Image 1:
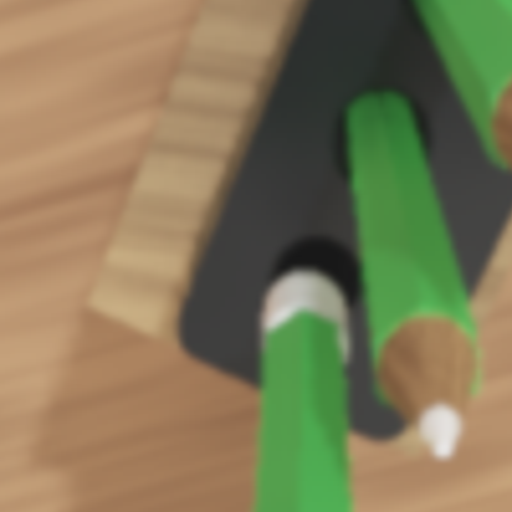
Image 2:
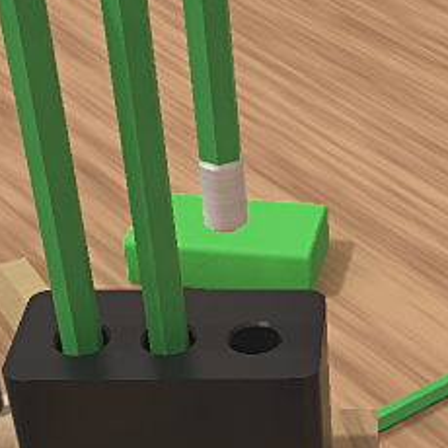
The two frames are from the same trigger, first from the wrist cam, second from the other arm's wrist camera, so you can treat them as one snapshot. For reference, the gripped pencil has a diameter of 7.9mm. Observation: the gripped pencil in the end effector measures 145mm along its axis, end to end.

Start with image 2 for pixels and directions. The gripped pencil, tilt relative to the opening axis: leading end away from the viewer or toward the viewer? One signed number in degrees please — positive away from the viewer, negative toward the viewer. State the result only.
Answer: -0.1

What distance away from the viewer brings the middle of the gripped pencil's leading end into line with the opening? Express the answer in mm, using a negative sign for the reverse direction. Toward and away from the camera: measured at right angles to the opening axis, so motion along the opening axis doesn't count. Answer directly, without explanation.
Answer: 2.3
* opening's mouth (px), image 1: (316, 286)
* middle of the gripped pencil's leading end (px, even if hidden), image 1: (304, 312)
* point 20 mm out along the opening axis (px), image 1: (317, 331)
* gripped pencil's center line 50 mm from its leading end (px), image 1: (305, 470)
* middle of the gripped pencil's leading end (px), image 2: (227, 224)
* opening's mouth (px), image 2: (254, 337)
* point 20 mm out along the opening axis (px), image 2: (247, 253)
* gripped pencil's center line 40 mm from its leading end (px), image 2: (207, 20)
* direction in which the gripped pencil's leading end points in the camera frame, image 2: [-0.06, 0.81, 0.58]
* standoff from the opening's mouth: 28.2 mm
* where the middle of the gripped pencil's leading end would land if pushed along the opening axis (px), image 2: (238, 346)
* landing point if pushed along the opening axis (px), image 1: (305, 251)

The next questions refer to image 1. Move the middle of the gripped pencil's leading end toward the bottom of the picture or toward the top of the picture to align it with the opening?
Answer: down
